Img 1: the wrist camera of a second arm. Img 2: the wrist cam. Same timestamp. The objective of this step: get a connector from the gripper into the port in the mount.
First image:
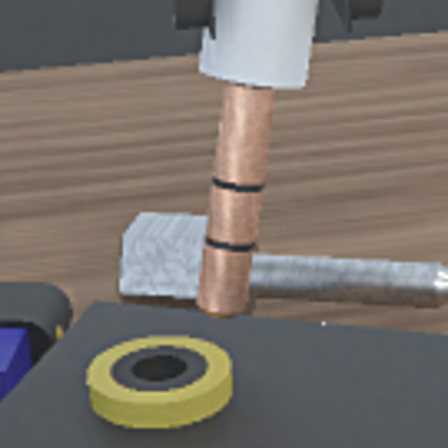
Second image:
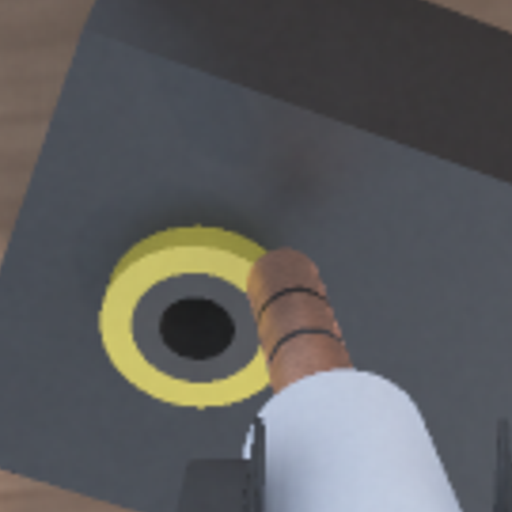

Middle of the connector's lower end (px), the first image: (219, 312)
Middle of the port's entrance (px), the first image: (159, 368)
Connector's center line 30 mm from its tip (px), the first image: (252, 76)
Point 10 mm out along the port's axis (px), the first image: (152, 295)
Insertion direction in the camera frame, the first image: [0.04, 0.87, 0.48]
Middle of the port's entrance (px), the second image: (197, 328)
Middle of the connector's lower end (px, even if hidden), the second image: (281, 277)
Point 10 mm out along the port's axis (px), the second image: (184, 394)
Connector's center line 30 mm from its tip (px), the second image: (336, 452)
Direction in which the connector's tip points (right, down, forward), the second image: [-0.19, -0.32, 0.93]
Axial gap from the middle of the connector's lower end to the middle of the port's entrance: 3.3 mm
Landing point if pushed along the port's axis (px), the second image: (283, 258)
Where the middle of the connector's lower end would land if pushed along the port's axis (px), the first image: (221, 335)
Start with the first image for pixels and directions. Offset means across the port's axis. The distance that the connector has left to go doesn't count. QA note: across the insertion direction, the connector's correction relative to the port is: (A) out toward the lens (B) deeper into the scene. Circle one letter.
A
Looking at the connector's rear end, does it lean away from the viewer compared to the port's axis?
Yes
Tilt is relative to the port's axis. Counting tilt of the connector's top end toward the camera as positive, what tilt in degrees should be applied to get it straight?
8°
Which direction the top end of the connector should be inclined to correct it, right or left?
It should be inclined to the left.
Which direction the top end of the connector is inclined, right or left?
It is inclined to the right.
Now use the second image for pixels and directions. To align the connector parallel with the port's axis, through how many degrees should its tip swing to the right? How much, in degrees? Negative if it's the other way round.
+10
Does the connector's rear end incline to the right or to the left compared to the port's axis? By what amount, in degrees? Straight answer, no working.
Right, 10°
